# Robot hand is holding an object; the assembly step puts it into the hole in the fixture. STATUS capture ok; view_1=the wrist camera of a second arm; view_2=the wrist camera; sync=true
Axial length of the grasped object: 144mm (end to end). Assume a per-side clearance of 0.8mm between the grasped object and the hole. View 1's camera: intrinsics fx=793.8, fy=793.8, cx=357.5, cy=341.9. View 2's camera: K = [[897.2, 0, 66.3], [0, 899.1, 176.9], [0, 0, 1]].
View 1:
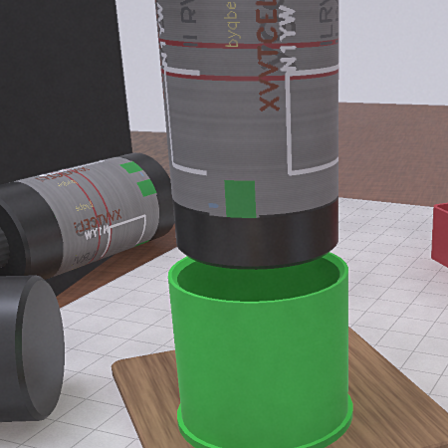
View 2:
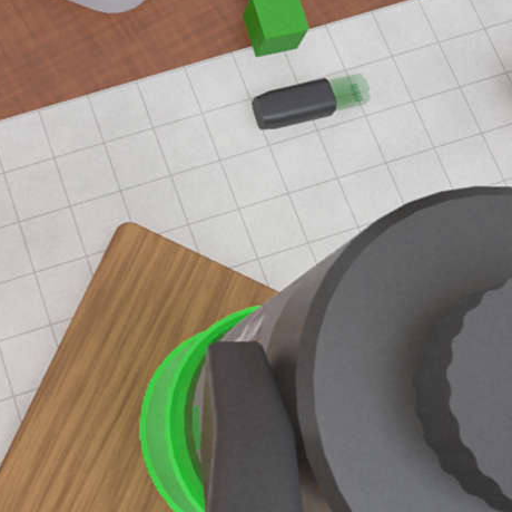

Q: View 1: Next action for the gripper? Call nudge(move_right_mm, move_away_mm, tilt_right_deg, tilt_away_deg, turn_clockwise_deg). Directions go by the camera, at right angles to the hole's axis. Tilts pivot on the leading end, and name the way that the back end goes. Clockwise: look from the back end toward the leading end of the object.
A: nudge(-0.3, -0.1, 0, 0, 0)
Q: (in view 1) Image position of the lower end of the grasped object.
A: (258, 244)
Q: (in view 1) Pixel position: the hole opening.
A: (259, 269)
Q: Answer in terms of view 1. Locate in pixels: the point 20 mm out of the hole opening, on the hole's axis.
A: (256, 221)
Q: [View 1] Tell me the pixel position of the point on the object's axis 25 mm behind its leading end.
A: (255, 181)
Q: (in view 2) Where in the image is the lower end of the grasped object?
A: (295, 425)
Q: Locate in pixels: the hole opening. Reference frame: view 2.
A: (287, 426)
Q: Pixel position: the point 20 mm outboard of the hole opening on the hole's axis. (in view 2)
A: (305, 424)
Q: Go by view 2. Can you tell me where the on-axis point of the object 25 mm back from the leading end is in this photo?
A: (319, 422)
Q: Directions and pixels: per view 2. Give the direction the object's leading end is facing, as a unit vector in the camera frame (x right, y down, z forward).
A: [0.00, 0.29, 0.96]
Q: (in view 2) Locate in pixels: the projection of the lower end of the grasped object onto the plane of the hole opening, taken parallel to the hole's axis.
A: (286, 426)
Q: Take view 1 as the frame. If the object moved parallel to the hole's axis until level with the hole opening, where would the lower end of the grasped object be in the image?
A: (259, 269)
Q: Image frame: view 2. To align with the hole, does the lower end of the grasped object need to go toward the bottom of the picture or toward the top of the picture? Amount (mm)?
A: 0 mm
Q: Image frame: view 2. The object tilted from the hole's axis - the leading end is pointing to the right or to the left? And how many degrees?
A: 0.2° right
